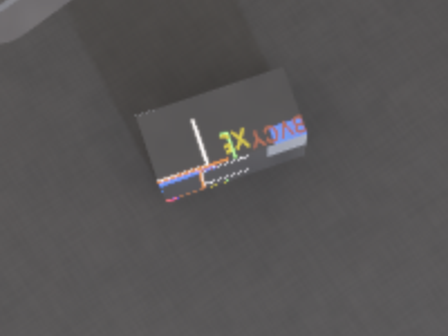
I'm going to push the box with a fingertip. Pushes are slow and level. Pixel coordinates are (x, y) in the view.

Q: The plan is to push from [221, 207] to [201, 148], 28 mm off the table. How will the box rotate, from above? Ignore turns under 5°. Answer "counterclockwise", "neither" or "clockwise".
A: clockwise
